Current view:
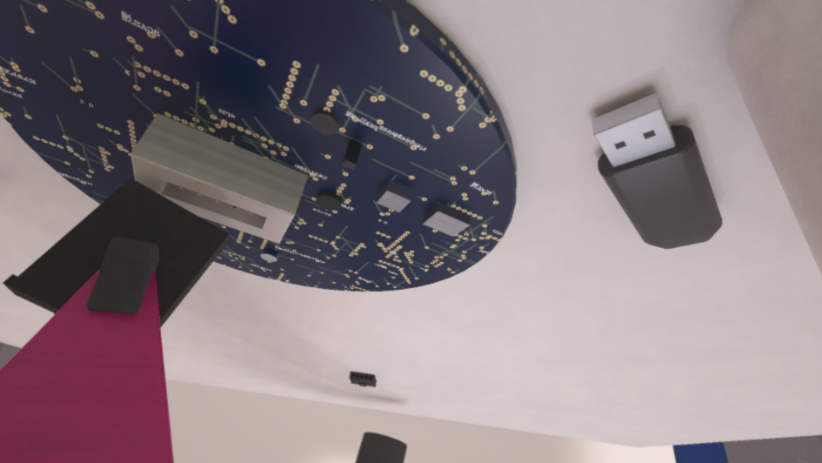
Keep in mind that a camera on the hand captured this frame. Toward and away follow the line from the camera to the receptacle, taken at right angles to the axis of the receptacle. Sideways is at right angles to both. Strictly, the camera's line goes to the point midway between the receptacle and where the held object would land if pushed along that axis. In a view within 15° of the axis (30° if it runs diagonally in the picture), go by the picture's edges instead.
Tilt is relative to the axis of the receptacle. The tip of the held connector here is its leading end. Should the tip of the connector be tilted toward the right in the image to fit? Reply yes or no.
no
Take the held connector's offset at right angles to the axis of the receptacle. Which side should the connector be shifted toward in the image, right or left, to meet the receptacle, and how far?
Right, 5.8 mm
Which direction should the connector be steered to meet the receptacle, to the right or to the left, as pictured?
It should be steered to the right.
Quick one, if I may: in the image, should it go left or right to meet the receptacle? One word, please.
right
